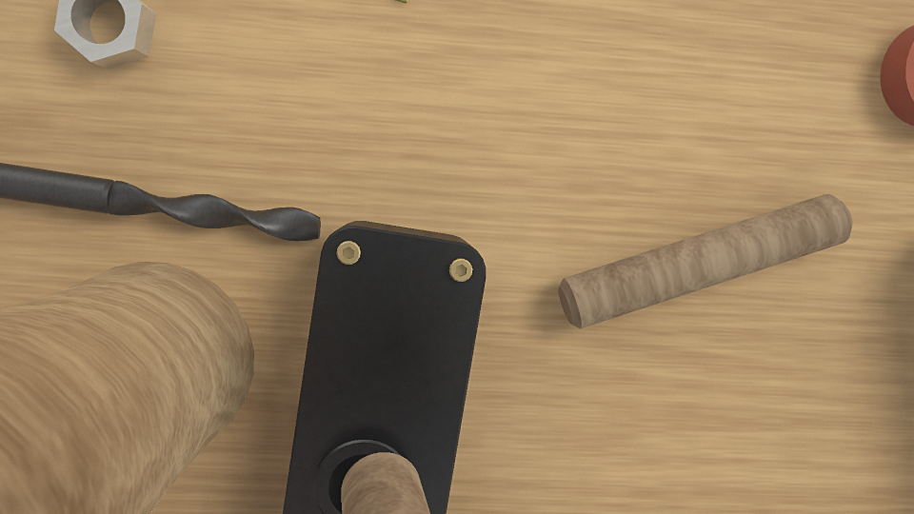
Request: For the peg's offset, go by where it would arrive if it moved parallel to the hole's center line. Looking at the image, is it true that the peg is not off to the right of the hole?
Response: No
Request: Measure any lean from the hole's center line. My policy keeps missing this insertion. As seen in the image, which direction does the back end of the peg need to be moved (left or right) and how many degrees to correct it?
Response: Left, 7 degrees
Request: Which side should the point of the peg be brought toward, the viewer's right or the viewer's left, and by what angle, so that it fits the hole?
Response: The viewer's right, 7°
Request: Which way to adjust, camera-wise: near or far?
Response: Far.
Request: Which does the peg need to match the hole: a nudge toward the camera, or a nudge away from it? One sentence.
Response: It needs a nudge away from the camera.
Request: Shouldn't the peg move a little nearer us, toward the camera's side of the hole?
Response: No
